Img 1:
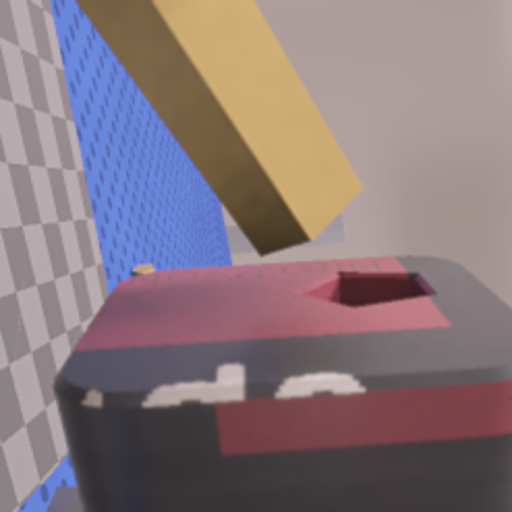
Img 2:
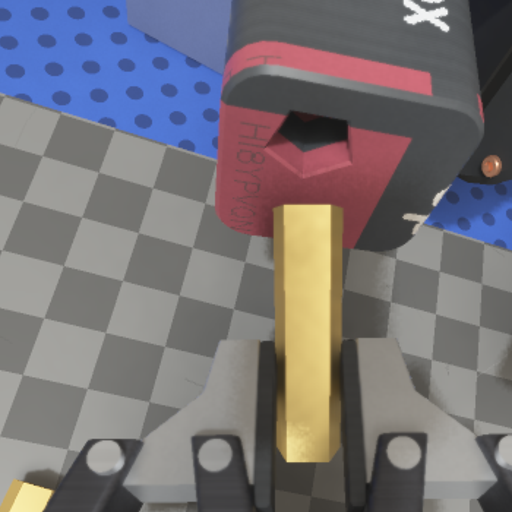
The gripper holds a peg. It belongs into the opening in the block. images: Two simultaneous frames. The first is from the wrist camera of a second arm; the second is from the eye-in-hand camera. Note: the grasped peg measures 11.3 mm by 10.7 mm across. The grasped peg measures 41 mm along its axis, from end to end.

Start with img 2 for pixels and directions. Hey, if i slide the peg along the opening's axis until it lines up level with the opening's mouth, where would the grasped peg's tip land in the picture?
(308, 171)
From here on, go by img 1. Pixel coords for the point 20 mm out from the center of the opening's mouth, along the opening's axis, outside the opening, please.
(366, 50)
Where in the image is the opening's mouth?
(367, 286)
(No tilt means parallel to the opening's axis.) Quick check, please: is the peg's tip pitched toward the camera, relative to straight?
No
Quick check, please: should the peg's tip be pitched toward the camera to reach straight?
Yes
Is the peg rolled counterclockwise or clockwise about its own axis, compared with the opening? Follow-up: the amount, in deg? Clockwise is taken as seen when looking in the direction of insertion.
Counterclockwise, 12 degrees
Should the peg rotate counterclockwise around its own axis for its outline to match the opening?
No
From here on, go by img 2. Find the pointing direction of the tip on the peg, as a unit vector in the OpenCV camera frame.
[0.00, -0.98, -0.20]
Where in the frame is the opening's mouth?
(311, 146)
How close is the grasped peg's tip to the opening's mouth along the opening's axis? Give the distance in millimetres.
7 mm
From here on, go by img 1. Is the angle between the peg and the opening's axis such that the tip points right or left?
Right
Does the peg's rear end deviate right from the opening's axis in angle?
No
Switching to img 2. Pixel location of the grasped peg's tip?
(307, 207)
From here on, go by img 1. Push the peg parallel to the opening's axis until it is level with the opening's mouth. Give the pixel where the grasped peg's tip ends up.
(313, 292)
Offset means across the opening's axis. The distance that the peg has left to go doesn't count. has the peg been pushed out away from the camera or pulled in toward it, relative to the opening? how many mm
pulled in toward the camera, 1 mm
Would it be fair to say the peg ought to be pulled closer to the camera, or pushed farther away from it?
pushed
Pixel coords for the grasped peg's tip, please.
(310, 216)
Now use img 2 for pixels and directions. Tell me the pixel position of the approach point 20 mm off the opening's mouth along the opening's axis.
(308, 260)
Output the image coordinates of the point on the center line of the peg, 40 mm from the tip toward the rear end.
(308, 445)
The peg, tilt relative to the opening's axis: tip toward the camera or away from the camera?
Toward
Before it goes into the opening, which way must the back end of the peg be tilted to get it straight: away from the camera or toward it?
The back end must be tilted 33° toward the camera.
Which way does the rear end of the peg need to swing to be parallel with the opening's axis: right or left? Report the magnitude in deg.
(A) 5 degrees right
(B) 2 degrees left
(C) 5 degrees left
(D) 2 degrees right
B
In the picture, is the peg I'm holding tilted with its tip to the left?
Yes
